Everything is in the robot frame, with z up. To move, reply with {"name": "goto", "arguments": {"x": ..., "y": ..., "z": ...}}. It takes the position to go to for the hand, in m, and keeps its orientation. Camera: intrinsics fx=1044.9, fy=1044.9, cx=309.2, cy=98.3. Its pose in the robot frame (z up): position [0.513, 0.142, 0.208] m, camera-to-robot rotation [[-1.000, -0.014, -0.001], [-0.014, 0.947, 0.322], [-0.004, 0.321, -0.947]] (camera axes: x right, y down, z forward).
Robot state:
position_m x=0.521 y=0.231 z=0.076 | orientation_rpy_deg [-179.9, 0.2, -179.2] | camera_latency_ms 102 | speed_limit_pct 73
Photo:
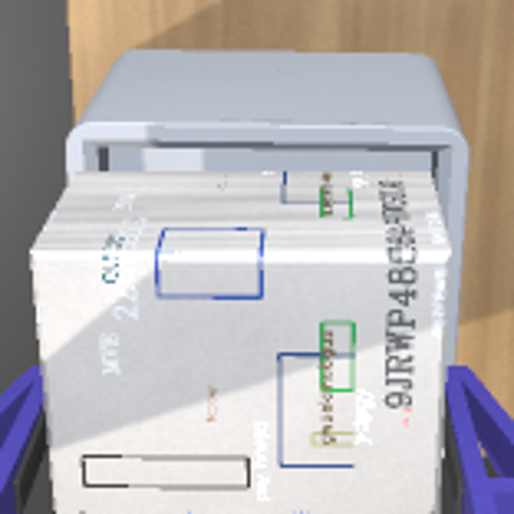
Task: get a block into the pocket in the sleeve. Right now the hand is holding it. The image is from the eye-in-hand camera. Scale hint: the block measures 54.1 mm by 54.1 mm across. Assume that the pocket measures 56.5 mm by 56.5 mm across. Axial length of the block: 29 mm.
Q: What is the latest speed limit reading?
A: 73%
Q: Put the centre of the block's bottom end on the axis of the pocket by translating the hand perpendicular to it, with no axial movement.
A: {"name": "goto", "arguments": {"x": 0.520, "y": 0.234, "z": 0.076}}
